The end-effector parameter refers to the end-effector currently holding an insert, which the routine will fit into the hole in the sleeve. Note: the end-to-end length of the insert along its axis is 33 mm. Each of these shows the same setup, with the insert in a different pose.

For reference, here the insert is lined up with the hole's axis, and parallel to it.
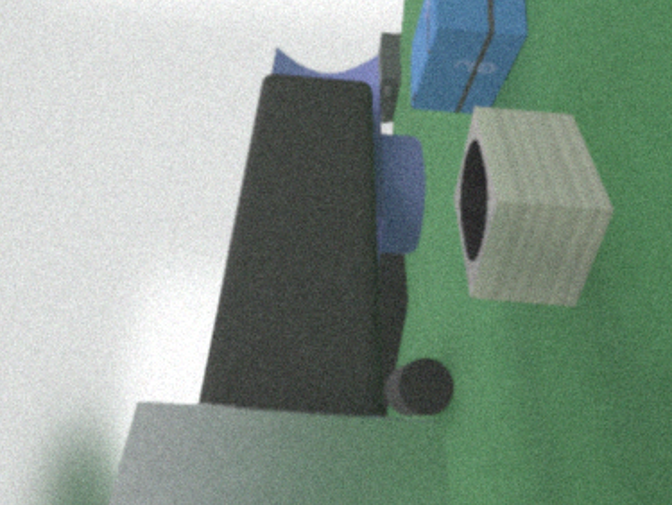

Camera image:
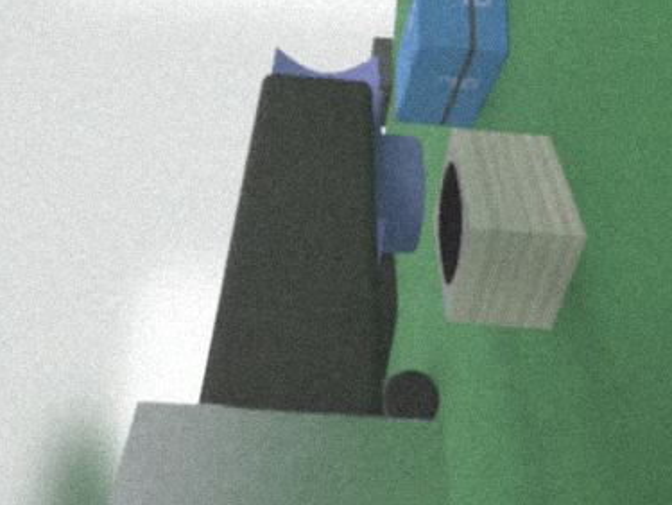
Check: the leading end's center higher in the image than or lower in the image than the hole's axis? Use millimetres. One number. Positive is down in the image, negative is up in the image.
-5.2
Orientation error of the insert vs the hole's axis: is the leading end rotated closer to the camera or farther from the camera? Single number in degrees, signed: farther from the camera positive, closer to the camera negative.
0
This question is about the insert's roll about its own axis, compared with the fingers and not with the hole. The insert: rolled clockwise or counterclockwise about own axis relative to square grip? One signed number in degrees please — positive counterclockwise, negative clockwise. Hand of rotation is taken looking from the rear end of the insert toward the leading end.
0
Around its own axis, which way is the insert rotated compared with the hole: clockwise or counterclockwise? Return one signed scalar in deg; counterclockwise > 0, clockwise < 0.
0
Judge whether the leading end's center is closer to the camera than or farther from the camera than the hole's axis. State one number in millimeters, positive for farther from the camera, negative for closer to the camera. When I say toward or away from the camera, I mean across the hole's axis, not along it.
-0.3
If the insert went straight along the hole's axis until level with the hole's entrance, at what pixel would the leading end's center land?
[451, 197]
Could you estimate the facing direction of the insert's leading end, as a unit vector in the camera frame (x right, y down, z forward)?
[1.00, 0.08, 0.02]

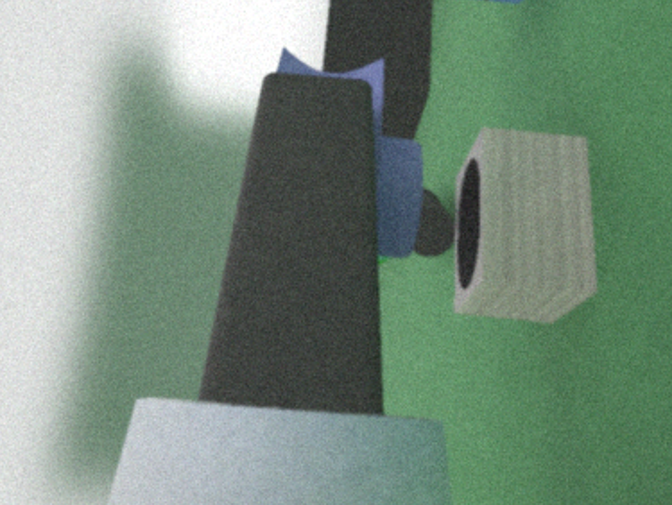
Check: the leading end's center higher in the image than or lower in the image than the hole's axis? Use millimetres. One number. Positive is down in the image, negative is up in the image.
-3.8
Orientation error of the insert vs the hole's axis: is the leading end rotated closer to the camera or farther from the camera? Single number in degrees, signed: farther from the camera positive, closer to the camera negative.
-1
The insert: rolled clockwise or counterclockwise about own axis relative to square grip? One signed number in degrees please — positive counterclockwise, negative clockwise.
0
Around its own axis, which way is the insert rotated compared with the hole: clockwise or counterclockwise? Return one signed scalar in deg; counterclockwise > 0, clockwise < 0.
+29
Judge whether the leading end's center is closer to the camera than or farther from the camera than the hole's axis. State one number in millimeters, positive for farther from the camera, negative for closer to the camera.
-1.4
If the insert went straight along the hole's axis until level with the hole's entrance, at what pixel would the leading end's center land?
[471, 205]
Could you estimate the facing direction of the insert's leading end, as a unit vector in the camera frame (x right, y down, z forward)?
[0.99, 0.13, 0.00]

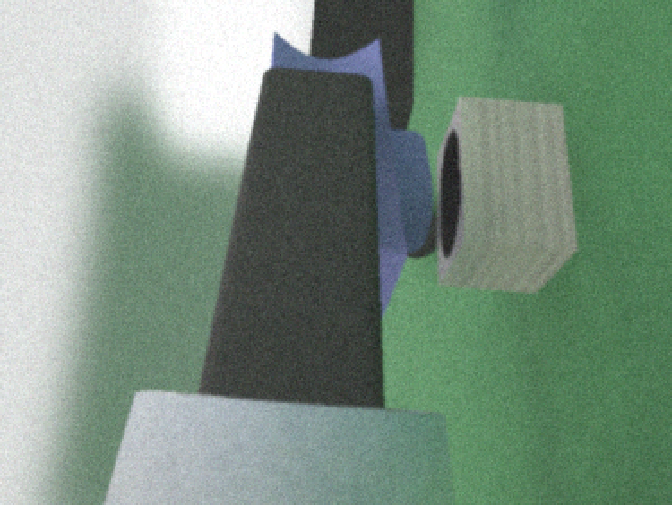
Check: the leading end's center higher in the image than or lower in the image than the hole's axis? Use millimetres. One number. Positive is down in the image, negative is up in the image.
0.0
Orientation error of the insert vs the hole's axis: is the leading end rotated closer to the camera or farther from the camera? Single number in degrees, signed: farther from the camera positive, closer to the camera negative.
+6
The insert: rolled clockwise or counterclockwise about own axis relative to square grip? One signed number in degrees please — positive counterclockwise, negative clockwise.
-12
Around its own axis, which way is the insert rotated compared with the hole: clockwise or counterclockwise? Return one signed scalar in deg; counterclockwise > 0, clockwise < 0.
+13
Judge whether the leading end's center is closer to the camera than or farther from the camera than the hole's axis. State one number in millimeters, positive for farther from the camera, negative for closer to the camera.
+0.1
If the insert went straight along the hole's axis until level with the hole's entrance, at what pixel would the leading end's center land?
[449, 193]
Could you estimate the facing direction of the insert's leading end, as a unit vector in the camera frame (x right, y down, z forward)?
[0.99, 0.07, 0.14]
